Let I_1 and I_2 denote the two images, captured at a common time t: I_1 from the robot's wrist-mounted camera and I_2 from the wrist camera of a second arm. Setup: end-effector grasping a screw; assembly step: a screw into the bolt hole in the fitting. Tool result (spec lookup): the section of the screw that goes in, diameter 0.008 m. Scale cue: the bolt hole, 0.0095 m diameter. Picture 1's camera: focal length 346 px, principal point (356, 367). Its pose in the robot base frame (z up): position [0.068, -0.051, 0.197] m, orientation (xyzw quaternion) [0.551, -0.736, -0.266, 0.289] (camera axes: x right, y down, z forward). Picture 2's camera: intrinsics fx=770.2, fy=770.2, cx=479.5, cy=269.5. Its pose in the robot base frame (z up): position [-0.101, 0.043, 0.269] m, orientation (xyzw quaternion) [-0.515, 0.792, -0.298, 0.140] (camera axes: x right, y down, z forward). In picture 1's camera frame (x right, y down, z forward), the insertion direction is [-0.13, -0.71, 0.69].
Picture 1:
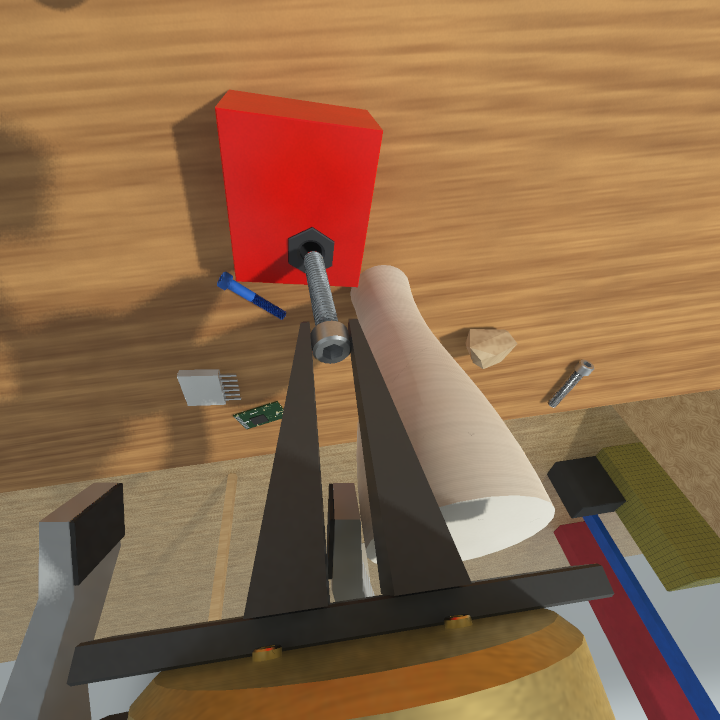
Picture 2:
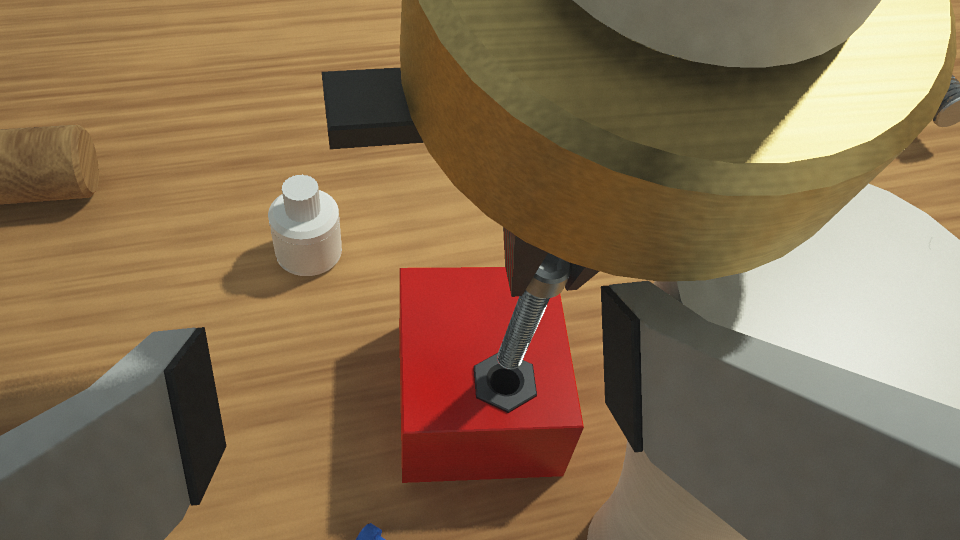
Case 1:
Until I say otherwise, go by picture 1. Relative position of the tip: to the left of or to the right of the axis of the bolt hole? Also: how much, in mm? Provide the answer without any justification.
Right, 0.7 mm

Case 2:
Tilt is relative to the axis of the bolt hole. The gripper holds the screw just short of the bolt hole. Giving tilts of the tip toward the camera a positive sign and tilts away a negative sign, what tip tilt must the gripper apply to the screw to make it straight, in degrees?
-3.9°

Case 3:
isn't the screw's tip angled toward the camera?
yes

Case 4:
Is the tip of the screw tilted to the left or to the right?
The tip is tilted to the left.

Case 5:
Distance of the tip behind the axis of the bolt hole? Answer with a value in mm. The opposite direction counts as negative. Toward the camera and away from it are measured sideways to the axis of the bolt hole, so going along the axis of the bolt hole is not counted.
-2.0
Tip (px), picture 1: (313, 259)
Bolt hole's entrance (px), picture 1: (311, 253)
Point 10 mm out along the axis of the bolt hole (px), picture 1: (312, 265)
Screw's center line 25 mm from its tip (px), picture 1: (321, 298)
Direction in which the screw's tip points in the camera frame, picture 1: [-0.20, -0.75, 0.63]
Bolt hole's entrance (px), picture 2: (505, 379)
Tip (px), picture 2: (509, 358)
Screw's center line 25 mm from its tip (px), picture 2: (526, 316)
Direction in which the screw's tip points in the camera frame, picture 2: [-0.16, 0.57, 0.81]
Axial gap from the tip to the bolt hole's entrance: 9.0 mm
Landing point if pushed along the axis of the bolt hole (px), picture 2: (505, 373)
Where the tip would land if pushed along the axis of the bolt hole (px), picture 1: (312, 249)

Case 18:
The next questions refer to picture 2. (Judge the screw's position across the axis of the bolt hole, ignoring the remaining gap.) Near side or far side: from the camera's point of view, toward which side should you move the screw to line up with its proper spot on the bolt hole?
Near side

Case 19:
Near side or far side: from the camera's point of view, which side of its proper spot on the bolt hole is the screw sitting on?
Far side
